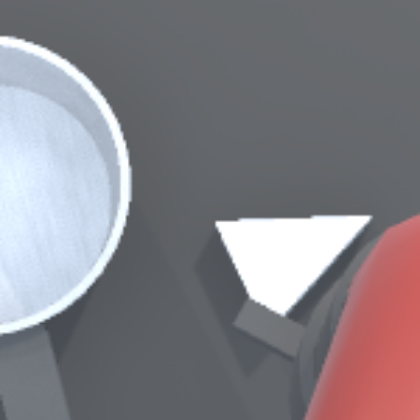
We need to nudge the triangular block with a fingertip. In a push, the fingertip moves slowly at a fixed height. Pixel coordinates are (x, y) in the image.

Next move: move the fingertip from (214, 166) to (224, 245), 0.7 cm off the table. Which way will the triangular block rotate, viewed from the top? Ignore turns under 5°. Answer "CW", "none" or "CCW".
CCW
